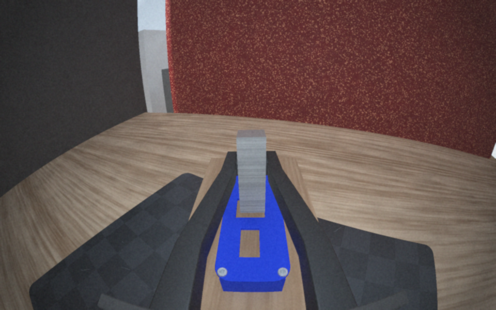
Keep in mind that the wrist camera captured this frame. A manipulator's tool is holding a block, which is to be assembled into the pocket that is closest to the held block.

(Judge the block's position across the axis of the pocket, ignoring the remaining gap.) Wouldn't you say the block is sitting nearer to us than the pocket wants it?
Yes

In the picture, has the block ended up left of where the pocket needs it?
No

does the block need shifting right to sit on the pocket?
no

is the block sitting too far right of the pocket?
yes

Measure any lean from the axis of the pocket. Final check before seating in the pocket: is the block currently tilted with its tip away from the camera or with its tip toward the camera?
It is tilted with its tip 6° toward the camera.

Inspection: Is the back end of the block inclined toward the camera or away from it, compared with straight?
The back end is inclined 6° away from the camera.

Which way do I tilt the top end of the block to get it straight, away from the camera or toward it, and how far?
Toward the camera, 6 degrees
